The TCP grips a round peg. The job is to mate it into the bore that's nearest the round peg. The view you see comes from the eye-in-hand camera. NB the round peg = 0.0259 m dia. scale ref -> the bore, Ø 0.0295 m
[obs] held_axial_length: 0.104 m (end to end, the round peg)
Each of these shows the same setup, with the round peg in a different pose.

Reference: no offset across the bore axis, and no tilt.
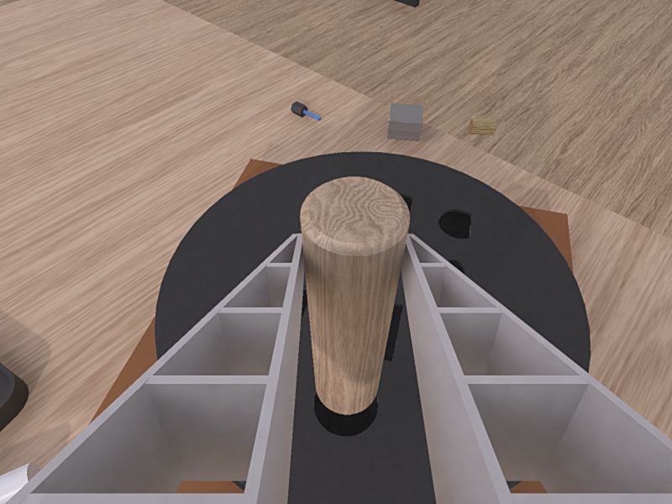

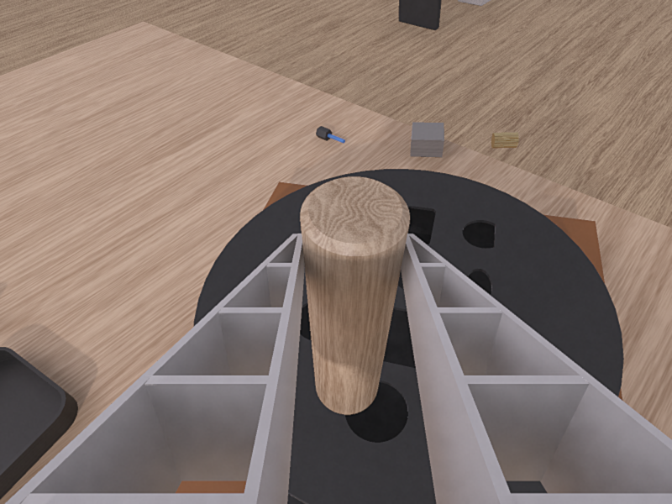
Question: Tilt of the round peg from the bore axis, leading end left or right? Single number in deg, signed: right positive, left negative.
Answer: -4

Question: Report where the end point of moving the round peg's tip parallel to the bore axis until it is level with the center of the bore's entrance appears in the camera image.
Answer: [350, 411]

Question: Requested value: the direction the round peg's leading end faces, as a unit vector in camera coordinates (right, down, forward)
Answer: [0.00, 0.63, 0.77]

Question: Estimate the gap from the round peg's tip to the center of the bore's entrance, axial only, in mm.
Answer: 28.2 mm

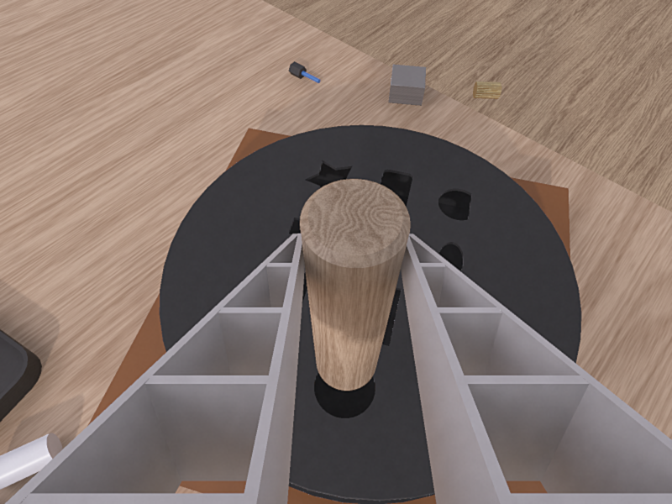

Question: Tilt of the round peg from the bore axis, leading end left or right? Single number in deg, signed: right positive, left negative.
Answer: 0

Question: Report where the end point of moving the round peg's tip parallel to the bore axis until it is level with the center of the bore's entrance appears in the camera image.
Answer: [345, 378]

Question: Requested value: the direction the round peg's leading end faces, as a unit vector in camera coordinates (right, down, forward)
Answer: [0.00, 0.54, 0.84]

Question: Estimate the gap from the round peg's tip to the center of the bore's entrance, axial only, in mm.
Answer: 26.0 mm

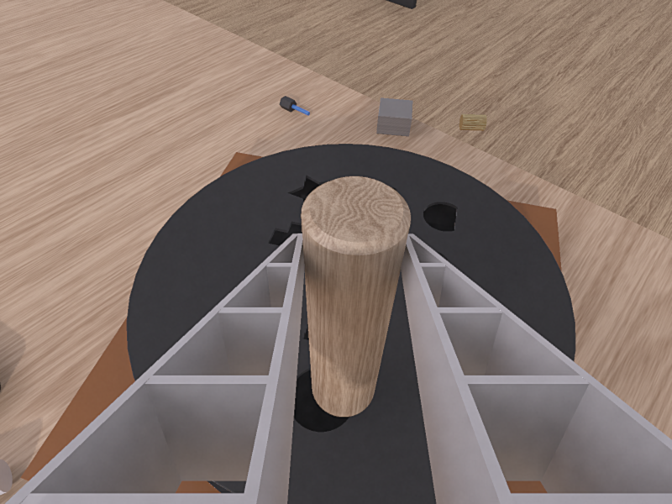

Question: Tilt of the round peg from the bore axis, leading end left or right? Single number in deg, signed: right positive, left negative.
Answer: -1

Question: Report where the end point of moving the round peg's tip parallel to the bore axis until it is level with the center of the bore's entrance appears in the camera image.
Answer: [342, 398]

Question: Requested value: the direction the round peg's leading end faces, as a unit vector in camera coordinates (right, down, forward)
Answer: [-0.02, 0.64, 0.77]

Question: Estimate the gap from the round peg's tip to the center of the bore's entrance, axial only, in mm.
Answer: 12.2 mm

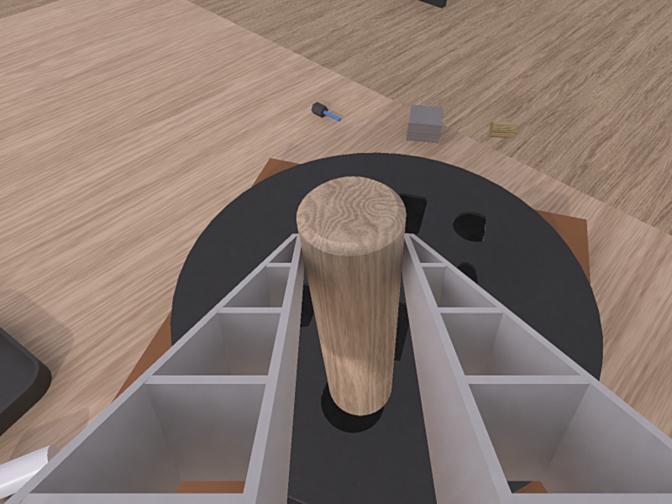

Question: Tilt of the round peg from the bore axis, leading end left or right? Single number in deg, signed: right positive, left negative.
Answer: 3

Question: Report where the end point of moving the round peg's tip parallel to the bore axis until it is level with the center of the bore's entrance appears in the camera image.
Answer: [359, 405]

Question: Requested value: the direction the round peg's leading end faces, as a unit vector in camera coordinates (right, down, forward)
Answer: [0.07, 0.64, 0.77]

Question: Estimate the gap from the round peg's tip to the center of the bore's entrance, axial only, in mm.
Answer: 22.8 mm

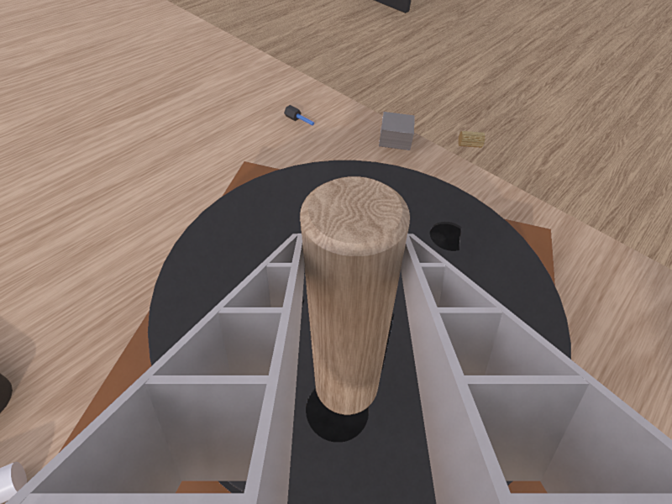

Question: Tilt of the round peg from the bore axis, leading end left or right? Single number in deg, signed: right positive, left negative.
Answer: 3

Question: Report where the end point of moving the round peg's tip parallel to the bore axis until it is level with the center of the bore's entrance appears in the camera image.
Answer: [342, 408]

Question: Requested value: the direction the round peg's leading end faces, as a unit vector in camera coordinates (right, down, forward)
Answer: [0.00, 0.63, 0.77]

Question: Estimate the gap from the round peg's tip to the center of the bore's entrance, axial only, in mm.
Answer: 27.4 mm

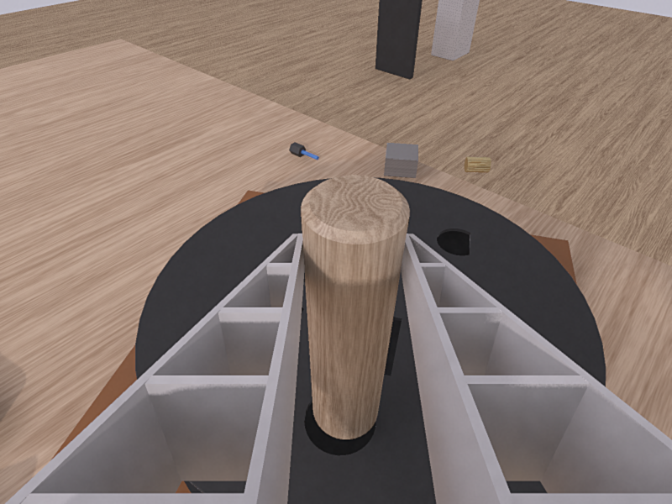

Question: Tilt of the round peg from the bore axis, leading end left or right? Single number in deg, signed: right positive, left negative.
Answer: 0

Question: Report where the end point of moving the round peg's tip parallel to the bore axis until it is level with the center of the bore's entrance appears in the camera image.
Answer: [345, 417]

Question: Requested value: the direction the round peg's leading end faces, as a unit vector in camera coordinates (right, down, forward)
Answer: [-0.01, 0.72, 0.69]

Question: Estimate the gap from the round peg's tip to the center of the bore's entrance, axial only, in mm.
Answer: 7.0 mm

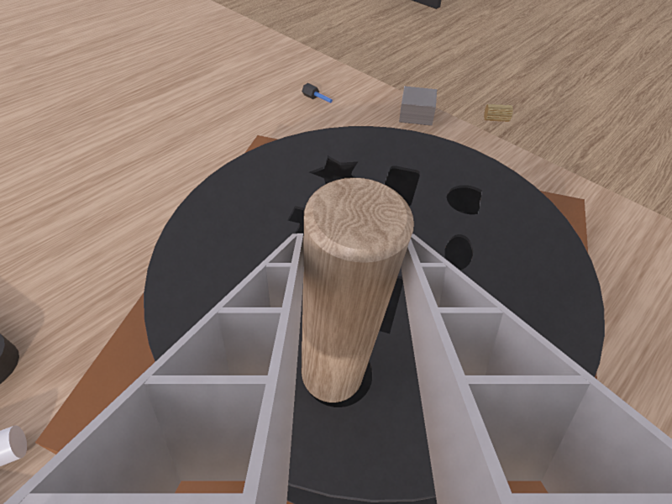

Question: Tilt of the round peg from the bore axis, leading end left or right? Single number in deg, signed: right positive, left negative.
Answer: -4

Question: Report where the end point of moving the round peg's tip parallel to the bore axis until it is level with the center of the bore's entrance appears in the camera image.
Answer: [332, 374]

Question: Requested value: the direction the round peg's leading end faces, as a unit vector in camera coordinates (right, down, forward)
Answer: [-0.07, 0.58, 0.81]

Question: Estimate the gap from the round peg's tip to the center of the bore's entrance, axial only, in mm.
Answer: 1.2 mm
